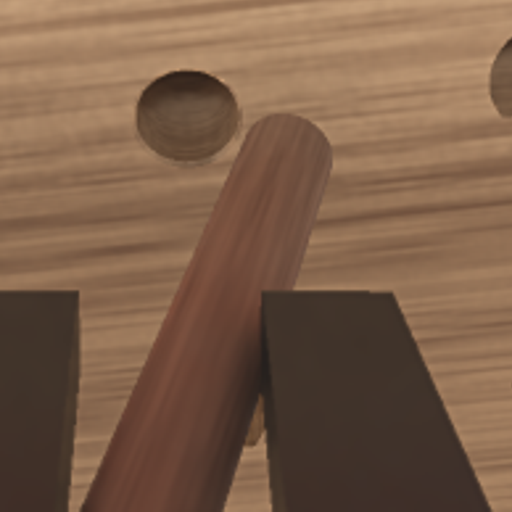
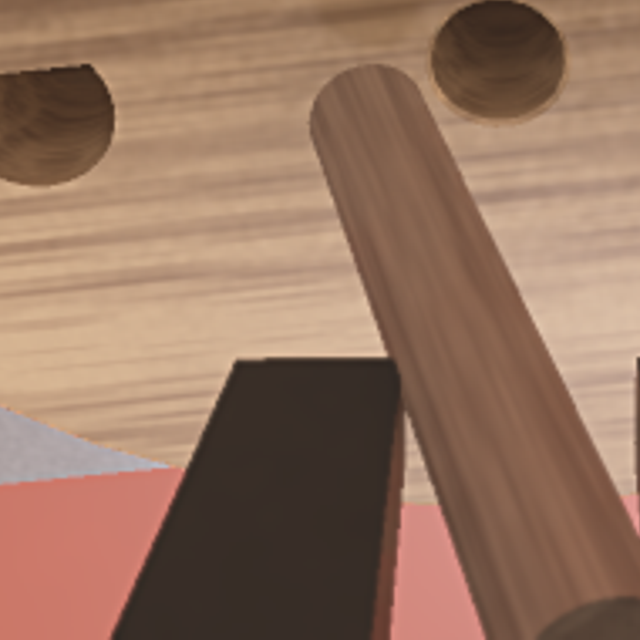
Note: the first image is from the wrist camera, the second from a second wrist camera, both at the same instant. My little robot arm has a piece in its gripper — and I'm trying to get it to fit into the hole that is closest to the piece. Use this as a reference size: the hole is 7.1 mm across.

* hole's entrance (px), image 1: (187, 118)
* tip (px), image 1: (287, 153)
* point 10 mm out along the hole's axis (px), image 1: (188, 199)
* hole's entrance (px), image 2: (498, 62)
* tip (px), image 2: (367, 117)
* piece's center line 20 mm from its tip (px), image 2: (464, 350)
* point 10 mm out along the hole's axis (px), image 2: (495, 160)
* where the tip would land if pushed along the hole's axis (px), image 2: (375, 69)
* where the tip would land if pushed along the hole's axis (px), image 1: (281, 113)
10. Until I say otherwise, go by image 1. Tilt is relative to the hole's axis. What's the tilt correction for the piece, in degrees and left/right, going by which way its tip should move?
16° left
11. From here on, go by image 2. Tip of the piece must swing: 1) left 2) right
2
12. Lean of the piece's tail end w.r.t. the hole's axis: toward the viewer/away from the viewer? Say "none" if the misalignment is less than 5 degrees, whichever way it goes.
none
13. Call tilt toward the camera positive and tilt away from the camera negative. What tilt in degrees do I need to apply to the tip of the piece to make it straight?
+2°
